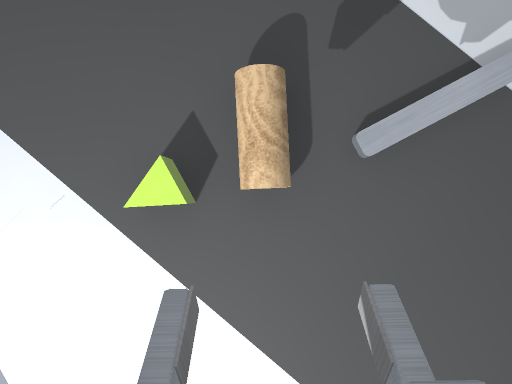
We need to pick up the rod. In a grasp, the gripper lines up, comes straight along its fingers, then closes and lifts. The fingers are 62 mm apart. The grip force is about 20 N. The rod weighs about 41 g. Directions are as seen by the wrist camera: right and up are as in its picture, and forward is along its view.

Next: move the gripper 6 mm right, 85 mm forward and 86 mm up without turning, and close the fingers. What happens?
It's held firmly, and lifts cleanly.

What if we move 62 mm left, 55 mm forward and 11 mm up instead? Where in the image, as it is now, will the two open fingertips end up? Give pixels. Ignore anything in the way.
(104, 244) and (215, 241)

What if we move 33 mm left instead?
(109, 298) and (272, 294)
